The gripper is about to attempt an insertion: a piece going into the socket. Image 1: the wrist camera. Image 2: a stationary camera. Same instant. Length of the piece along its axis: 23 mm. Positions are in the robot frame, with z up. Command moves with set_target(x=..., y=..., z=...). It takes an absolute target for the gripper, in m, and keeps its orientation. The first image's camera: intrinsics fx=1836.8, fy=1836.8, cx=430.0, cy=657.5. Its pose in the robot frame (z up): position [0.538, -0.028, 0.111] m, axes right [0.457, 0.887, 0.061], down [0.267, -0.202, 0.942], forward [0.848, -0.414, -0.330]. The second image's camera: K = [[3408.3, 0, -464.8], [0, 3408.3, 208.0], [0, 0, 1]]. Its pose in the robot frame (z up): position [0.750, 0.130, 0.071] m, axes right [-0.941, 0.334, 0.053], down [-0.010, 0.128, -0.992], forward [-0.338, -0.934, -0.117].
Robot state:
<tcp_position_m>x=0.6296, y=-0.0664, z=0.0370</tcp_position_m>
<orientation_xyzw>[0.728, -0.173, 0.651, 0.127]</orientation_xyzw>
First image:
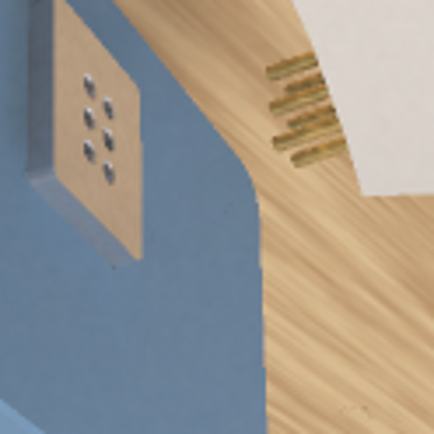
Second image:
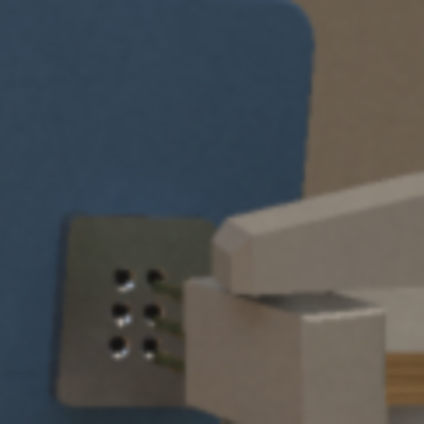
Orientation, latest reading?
[0.728, -0.173, 0.651, 0.127]
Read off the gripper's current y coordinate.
-0.0664 m
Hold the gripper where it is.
set_target(x=0.6296, y=-0.0664, z=0.0370)
